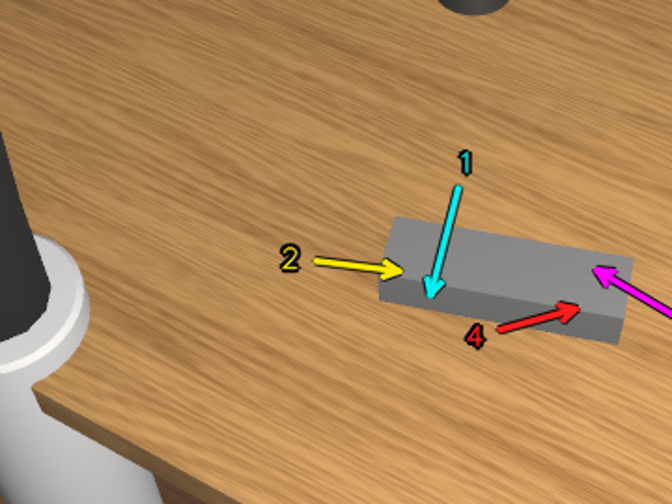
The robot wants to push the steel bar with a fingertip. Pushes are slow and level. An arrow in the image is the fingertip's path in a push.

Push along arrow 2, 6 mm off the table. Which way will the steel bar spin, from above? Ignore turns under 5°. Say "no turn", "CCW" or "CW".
no turn

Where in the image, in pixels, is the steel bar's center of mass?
(504, 279)
